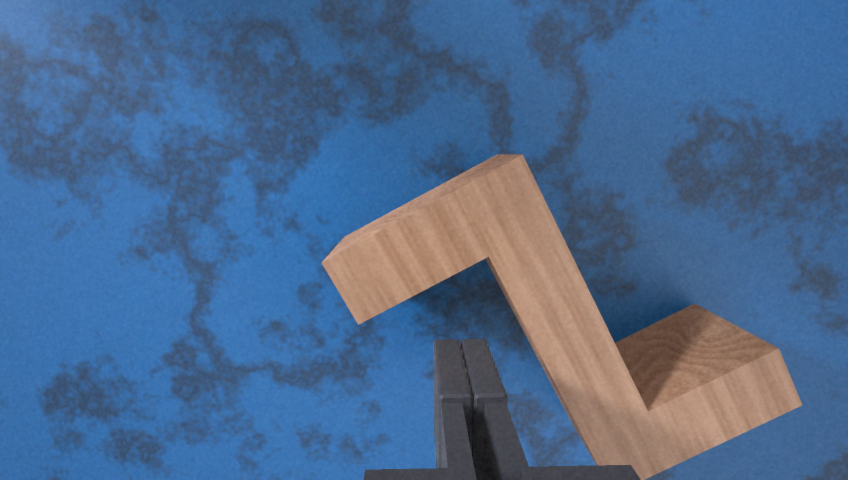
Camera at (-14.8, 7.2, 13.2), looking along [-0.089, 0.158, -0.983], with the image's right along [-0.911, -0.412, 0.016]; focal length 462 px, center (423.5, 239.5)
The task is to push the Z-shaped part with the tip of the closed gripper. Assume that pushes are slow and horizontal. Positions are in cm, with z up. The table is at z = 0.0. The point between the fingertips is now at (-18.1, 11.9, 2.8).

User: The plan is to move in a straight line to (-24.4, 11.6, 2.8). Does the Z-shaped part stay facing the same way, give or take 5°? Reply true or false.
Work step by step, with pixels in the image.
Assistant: The push goes from (459, 387) to (689, 470).
In the image, it goes mostly right.
The center of mass is at (550, 312). Projected to the push's height, it's at (564, 328).
The push's line passes below the center of mass.
Pushing right, below the center of mass, turns it counterclockwise.
Answer: false

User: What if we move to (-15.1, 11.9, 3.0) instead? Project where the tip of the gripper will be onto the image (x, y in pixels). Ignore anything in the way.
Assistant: (346, 343)

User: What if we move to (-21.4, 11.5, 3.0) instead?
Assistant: (589, 429)

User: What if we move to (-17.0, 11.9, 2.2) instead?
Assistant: (420, 362)

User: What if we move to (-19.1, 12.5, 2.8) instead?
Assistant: (486, 426)

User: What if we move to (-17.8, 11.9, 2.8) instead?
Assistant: (449, 383)
